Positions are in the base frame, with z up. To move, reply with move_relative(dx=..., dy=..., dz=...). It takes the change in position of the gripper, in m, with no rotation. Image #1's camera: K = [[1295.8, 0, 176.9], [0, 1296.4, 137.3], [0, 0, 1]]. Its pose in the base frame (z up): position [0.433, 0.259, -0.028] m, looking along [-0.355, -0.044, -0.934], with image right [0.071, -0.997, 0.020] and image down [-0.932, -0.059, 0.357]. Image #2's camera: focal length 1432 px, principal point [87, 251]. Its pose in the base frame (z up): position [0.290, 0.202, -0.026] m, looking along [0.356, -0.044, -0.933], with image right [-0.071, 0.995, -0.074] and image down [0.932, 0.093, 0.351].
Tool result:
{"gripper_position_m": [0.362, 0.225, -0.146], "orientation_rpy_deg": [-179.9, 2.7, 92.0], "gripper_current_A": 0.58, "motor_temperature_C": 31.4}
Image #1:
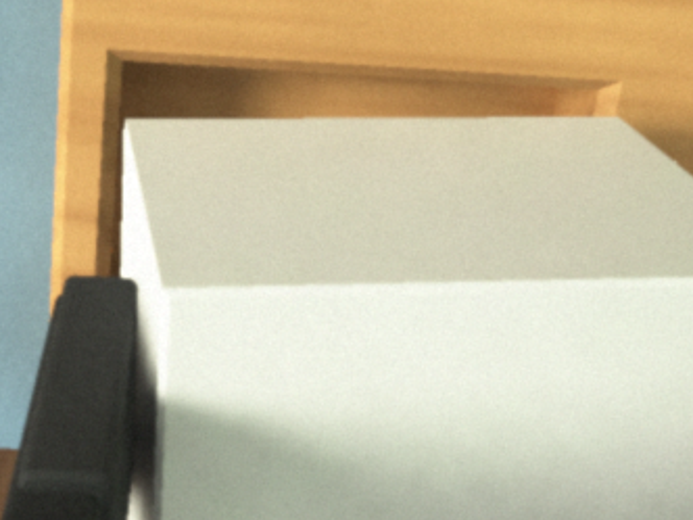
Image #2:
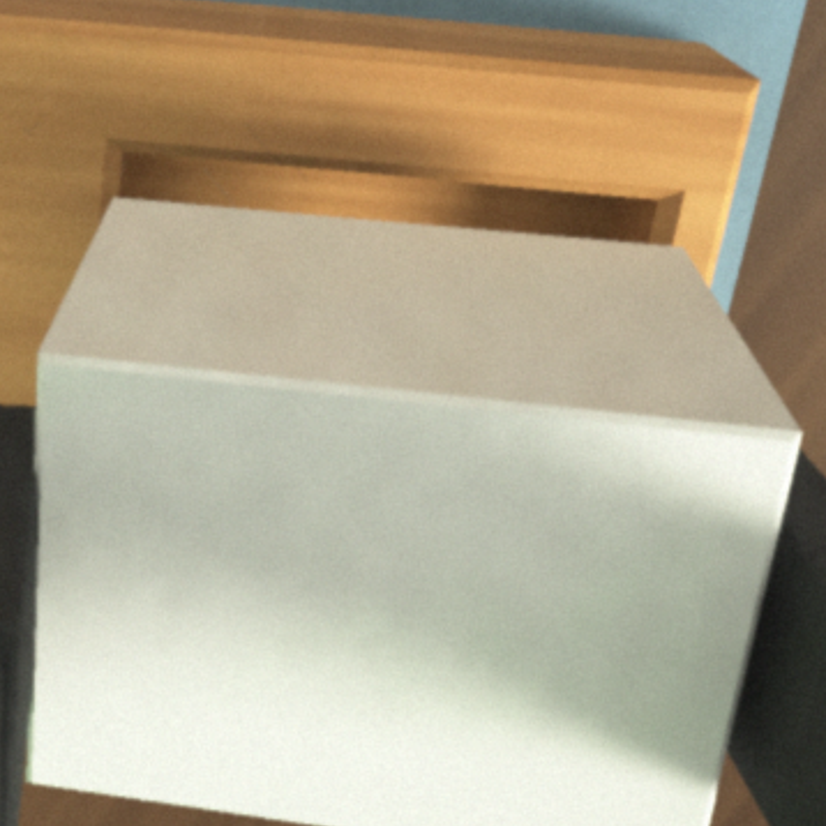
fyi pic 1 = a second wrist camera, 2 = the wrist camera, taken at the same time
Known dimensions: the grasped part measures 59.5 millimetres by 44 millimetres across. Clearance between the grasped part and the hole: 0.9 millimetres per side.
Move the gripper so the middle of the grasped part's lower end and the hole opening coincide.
move_relative(dx=0.000, dy=0.000, dz=-0.011)
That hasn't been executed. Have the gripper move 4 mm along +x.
move_relative(dx=0.004, dy=0.000, dz=0.000)
